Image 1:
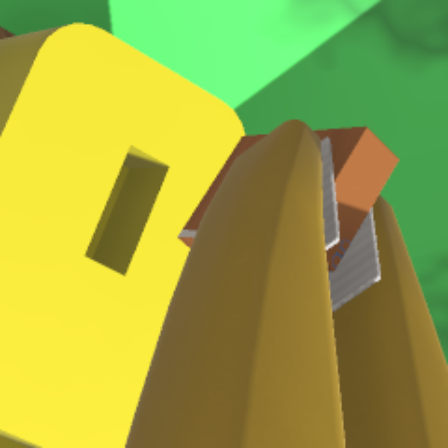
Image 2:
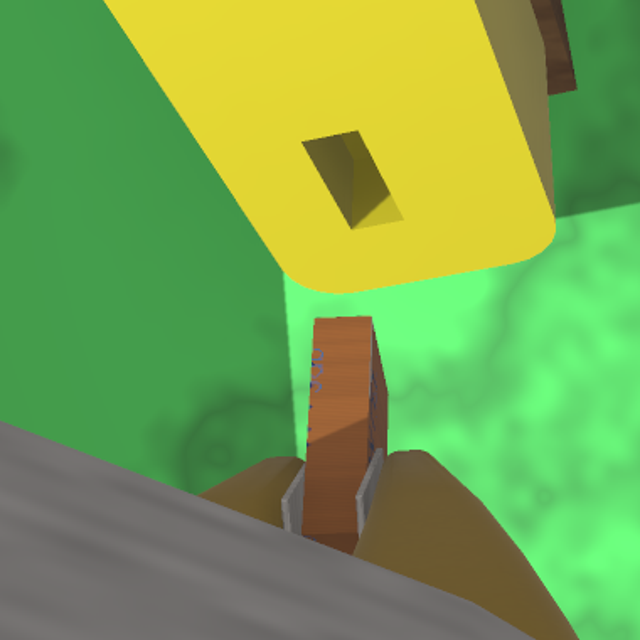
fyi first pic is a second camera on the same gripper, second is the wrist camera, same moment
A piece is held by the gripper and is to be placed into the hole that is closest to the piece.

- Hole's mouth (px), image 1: (127, 210)
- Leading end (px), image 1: (226, 200)
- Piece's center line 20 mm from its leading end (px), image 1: (326, 198)
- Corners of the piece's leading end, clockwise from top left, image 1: (241, 136), (273, 165), (210, 266), (176, 237)
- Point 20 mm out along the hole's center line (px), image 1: (208, 209)
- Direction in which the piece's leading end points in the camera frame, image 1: [-0.60, 0.07, 0.80]
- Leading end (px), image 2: (353, 357)
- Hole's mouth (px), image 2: (354, 182)
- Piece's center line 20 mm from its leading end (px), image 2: (346, 526)
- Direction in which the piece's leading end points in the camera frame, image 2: [-0.03, -0.85, 0.52]
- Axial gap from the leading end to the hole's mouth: 23 mm
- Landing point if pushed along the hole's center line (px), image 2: (358, 188)
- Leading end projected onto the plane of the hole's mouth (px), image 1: (130, 202)
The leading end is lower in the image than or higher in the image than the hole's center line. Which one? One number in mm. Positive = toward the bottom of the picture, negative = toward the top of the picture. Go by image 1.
-1
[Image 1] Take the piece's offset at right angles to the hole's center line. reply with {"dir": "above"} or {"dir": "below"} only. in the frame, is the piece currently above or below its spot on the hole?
{"dir": "above"}
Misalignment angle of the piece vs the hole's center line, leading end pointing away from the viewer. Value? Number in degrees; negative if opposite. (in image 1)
-1
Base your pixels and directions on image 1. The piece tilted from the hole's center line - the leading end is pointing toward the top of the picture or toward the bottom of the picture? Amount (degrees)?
0°
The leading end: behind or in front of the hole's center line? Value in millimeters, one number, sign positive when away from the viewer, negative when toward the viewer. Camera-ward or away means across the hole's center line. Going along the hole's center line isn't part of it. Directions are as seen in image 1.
0
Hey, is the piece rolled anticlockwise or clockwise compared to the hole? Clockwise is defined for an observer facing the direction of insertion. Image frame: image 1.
Clockwise
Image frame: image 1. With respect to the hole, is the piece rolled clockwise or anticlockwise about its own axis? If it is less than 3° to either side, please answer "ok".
Clockwise
